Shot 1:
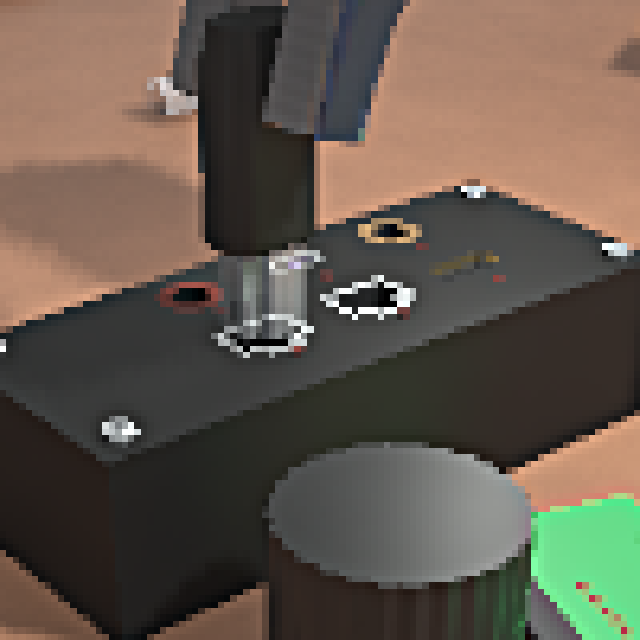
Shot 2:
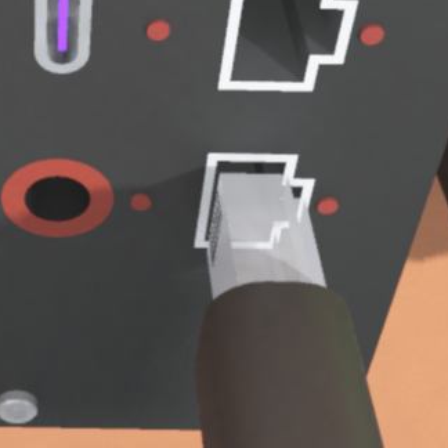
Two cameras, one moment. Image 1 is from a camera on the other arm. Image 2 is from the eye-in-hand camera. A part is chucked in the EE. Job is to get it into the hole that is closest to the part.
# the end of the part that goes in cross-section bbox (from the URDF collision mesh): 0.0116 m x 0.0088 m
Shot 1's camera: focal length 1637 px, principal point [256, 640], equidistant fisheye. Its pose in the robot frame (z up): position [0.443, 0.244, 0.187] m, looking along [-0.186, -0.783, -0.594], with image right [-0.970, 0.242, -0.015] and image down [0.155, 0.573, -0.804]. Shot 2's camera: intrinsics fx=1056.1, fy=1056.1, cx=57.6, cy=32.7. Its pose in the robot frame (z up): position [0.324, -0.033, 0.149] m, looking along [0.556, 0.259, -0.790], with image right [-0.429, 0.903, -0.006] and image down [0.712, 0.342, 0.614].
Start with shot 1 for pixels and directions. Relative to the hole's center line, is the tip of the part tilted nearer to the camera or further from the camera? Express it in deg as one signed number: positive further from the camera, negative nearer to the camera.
0

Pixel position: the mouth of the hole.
[262, 333]

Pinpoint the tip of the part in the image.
[262, 325]

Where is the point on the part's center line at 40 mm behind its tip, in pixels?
[257, 82]

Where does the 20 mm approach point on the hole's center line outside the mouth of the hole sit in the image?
[260, 215]

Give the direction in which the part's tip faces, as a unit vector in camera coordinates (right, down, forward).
[0.02, 0.80, 0.60]

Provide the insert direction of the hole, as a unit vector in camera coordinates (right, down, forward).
[0.02, 0.80, 0.59]

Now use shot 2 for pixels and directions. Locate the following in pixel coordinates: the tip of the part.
[245, 212]

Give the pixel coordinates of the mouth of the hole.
[244, 202]

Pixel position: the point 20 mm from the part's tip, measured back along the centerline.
[277, 388]

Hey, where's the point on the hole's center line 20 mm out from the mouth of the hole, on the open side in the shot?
[274, 373]

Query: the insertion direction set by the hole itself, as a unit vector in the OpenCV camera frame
[0.01, -0.61, 0.79]

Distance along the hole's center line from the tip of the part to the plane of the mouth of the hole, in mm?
1.4 mm

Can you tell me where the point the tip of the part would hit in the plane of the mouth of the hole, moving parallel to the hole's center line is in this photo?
[244, 202]

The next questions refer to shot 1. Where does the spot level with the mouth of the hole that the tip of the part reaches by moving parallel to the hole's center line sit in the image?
[262, 333]

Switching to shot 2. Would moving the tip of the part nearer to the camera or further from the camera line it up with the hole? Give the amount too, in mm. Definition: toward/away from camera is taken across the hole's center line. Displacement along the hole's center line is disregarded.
0.0 mm
